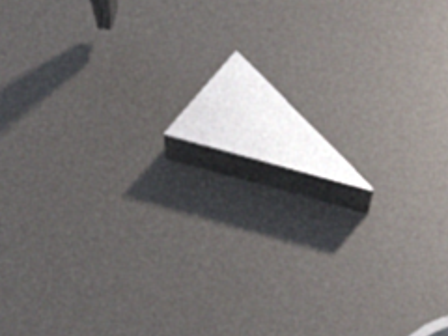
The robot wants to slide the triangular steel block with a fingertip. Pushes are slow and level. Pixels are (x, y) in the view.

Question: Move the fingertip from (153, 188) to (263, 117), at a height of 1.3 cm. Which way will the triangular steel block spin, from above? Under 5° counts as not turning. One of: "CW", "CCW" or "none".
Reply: CW
